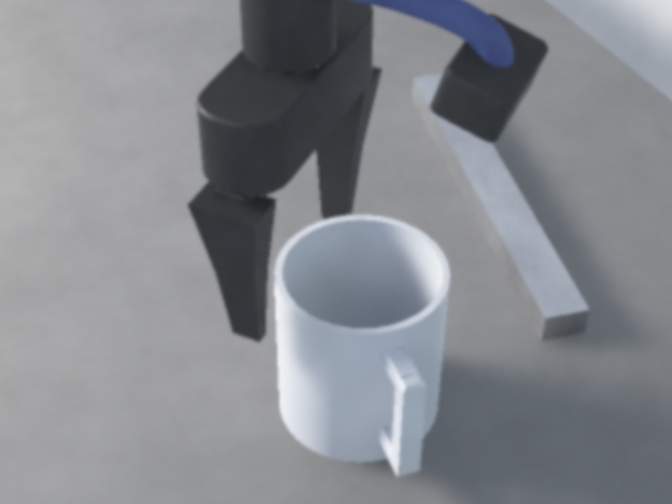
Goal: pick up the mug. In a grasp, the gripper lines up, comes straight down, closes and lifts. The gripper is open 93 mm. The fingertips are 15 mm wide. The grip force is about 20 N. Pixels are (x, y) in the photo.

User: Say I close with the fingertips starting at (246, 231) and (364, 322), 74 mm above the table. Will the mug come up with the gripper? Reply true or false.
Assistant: true
